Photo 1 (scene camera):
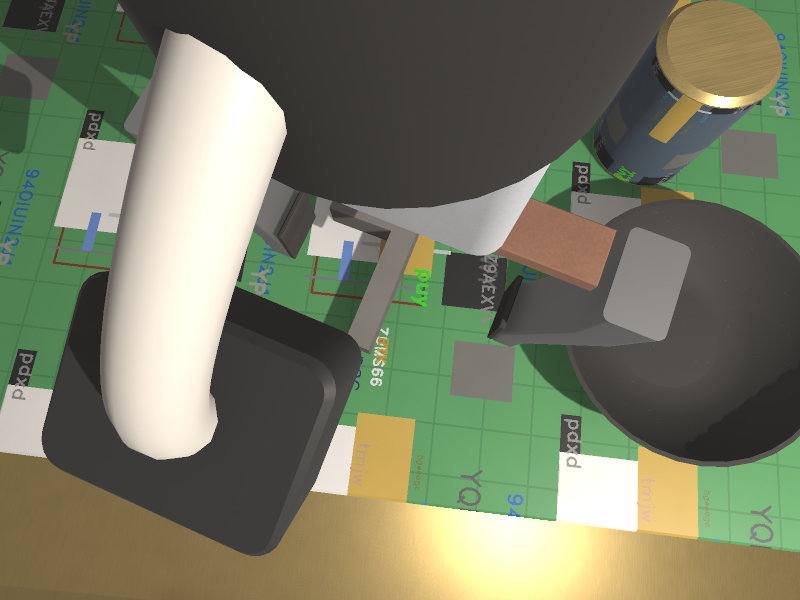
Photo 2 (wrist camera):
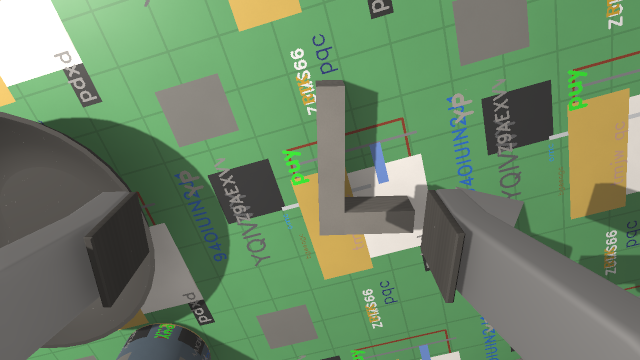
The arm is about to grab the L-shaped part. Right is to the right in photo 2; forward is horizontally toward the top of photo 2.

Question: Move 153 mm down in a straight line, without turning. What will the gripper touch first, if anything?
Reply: The table
